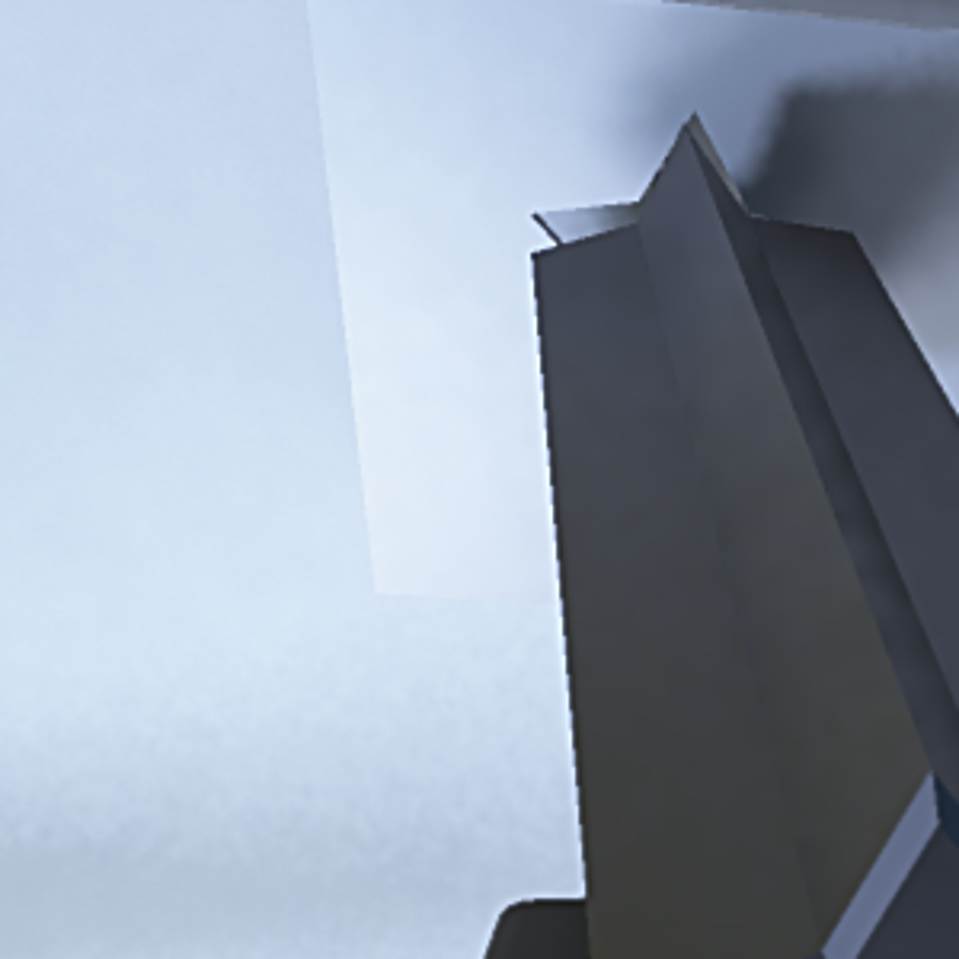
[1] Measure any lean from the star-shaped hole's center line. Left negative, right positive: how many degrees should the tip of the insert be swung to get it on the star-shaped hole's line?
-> 10°
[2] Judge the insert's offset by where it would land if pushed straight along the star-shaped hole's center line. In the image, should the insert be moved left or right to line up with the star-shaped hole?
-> Left
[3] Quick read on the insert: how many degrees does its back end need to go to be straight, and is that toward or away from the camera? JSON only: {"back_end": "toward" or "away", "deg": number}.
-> {"back_end": "away", "deg": 6}
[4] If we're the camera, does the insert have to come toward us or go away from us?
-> away from us
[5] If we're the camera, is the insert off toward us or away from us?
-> toward us
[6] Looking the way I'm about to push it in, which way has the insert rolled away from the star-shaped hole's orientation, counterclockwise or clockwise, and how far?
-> Counterclockwise, 6°.
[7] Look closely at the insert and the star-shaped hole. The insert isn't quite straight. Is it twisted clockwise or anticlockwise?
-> anticlockwise
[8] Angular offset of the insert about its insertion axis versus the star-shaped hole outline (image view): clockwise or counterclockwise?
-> counterclockwise
